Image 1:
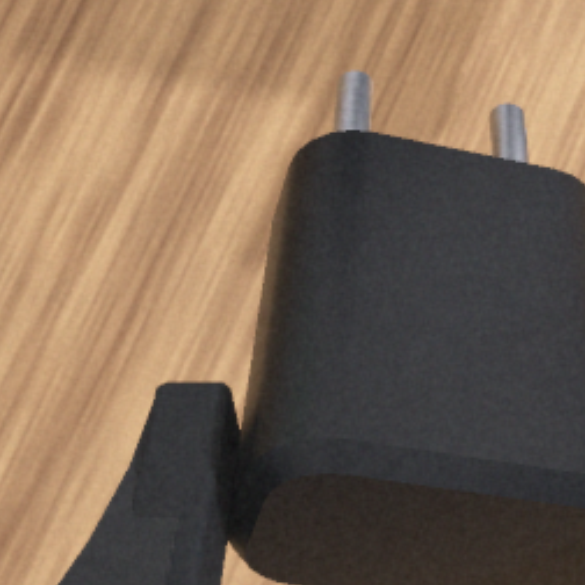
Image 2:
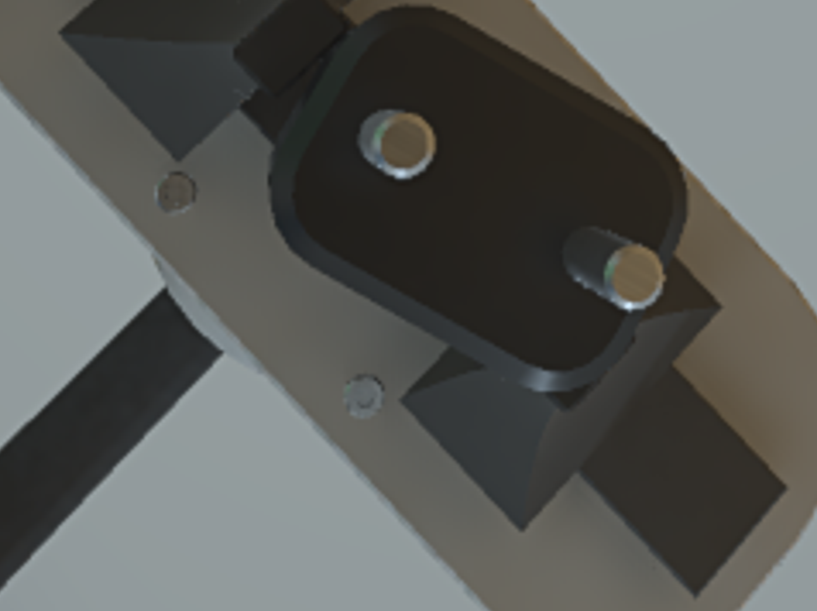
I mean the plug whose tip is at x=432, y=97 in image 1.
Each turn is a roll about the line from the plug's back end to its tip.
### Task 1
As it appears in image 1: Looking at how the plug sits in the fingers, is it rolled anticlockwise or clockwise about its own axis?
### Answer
Clockwise
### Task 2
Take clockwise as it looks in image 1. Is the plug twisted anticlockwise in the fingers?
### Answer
No
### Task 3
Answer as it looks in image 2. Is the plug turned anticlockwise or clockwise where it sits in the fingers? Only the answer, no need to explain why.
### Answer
Anticlockwise
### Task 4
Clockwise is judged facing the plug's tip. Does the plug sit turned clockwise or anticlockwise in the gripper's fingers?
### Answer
Anticlockwise
